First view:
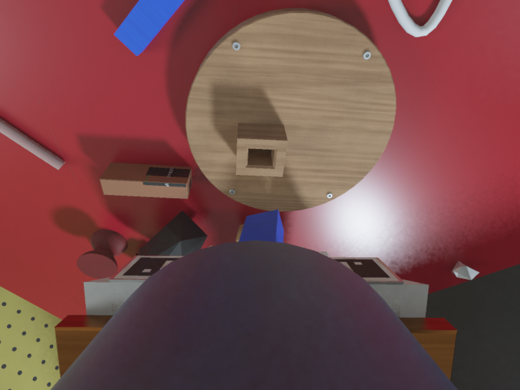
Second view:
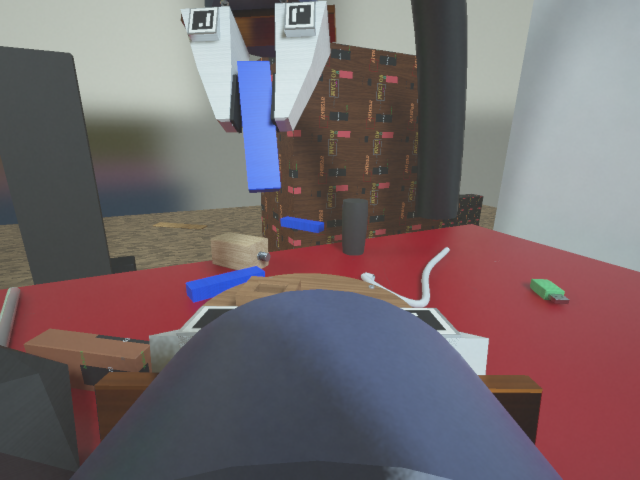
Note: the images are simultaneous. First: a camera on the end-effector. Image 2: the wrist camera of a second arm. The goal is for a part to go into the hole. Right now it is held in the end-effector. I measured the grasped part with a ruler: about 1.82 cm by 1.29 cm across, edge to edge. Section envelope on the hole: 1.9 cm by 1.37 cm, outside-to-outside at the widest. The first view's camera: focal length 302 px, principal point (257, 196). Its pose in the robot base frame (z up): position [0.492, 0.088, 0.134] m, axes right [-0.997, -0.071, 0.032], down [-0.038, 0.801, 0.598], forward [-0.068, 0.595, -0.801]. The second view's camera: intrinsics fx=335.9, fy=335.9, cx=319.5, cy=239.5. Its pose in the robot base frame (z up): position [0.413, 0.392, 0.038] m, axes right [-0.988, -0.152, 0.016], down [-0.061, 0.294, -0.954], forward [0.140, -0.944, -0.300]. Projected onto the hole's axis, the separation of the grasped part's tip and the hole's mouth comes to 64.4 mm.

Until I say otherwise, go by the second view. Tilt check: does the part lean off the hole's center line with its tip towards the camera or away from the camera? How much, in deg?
Towards, 18°
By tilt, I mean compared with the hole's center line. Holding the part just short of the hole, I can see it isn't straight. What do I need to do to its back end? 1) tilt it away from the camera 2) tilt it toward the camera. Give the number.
2
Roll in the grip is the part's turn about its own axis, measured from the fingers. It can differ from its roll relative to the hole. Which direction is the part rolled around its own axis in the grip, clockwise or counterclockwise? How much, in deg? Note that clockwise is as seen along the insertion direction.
Counterclockwise, 16°
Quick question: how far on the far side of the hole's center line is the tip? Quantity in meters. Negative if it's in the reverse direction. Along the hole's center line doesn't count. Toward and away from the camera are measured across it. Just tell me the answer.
-0.0047
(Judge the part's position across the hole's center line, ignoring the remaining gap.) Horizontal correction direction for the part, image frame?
right
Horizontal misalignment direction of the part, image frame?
left
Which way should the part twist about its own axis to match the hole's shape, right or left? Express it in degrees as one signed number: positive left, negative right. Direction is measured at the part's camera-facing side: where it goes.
+20
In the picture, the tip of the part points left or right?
right
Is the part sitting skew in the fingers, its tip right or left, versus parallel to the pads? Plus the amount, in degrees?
Right, 5°
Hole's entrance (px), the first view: (260, 158)
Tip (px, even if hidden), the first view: (265, 222)
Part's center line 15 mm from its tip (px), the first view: (263, 234)
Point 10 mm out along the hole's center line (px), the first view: (261, 165)
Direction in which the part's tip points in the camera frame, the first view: [0.10, -0.35, 0.93]
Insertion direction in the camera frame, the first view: [-0.03, -0.60, 0.80]
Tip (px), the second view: (264, 190)
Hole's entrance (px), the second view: (269, 286)
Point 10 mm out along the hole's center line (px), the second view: (269, 272)
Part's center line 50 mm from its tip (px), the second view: (256, 105)
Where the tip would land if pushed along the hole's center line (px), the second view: (267, 290)
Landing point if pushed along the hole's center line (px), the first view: (260, 164)
